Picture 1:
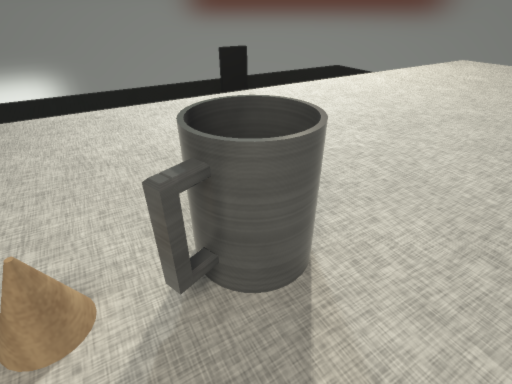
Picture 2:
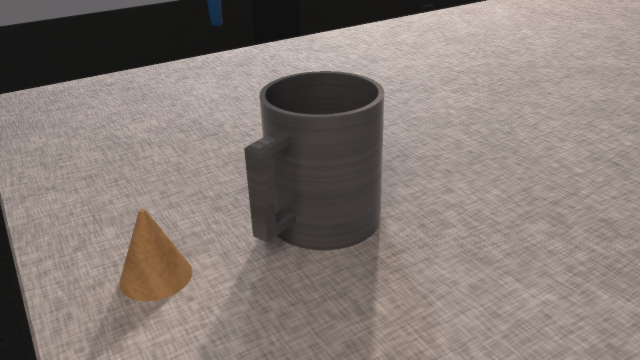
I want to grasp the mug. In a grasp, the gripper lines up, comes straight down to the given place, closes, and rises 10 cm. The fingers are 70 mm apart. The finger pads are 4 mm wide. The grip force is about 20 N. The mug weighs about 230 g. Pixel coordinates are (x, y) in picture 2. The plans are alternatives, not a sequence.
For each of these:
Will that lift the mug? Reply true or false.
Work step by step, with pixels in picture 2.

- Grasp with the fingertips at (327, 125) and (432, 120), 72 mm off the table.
Way in: clear.
The fingers overlap it by 24 mm from their tips.
Width at the pads: 2 mm
Once gripped, the pads press on it head-on.
Weight: about 230 g
Center of mass: (318, 170), 42 mm horizontally from the middle of where it's gripped
The pads can hold that.
Answer: true

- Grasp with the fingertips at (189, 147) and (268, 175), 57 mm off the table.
Way in: a finger hits the mug at (268, 135).
Answer: false
